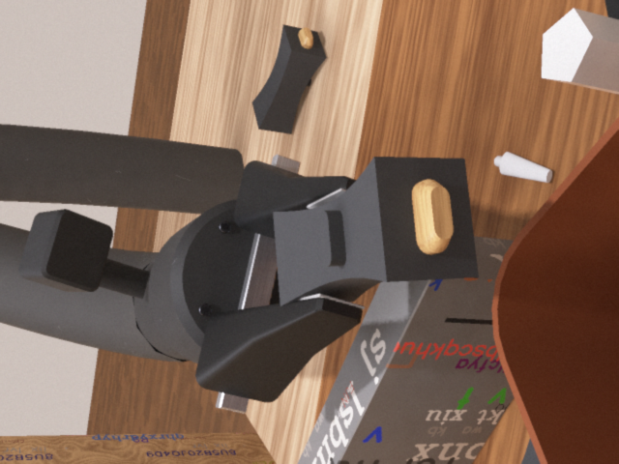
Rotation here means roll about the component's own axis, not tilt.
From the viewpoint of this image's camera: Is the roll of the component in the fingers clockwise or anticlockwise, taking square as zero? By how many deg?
Anticlockwise, 18°
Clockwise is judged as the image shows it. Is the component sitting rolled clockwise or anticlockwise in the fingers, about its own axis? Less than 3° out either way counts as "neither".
Anticlockwise
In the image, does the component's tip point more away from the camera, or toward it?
Toward
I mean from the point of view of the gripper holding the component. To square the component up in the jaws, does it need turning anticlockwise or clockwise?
Anticlockwise
